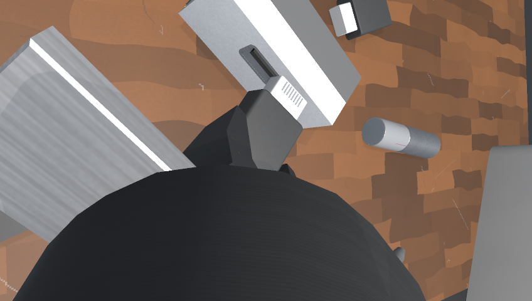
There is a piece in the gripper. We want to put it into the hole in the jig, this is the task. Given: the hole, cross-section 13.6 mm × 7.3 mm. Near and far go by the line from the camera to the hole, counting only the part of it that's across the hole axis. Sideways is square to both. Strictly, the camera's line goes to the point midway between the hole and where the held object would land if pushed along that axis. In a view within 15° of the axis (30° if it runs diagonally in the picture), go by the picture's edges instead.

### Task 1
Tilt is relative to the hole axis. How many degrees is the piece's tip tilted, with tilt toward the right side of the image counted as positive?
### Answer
-3°
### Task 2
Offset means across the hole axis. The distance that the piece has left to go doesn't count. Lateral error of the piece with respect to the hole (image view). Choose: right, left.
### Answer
Right
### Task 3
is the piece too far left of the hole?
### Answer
no
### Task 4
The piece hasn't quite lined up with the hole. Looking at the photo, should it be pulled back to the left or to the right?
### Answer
It should be pulled back to the left.
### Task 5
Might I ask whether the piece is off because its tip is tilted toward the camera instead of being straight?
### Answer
Yes
